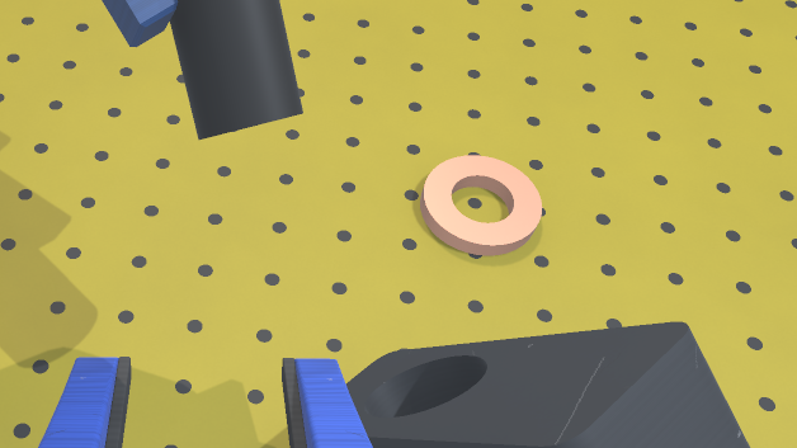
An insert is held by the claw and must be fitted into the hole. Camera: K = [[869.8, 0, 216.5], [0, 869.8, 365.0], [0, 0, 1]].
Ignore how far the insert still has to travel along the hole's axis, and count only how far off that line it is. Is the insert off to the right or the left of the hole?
It's off to the left.
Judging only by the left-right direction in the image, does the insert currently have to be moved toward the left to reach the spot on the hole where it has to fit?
No
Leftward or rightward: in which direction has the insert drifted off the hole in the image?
Leftward
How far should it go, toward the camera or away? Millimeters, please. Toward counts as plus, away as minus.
+3.2 mm
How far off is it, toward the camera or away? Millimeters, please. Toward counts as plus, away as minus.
-3.2 mm
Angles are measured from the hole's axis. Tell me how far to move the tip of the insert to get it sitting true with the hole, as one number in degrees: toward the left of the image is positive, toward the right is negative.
-18°
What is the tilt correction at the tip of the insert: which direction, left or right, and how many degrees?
Right, 18°
